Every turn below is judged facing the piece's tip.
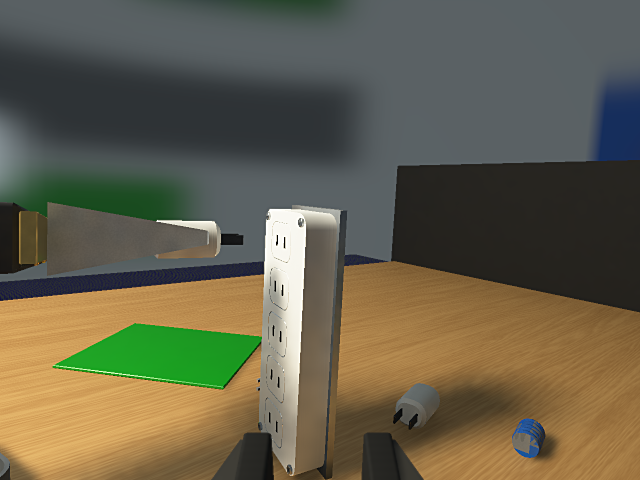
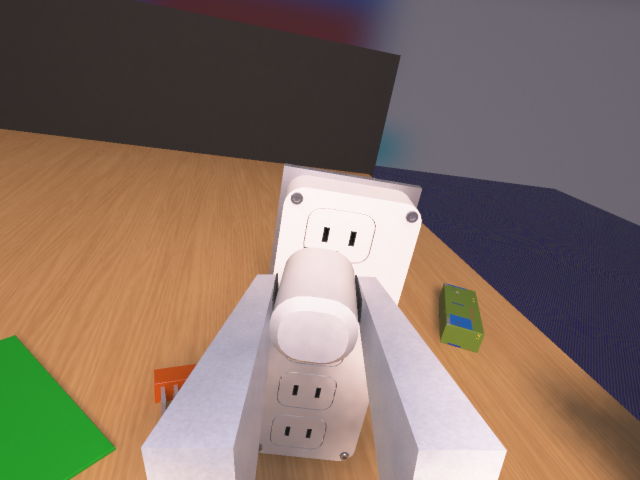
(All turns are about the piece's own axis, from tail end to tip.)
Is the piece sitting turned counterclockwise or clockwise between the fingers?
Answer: counterclockwise
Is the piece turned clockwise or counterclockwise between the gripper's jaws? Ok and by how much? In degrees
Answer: counterclockwise, 5°
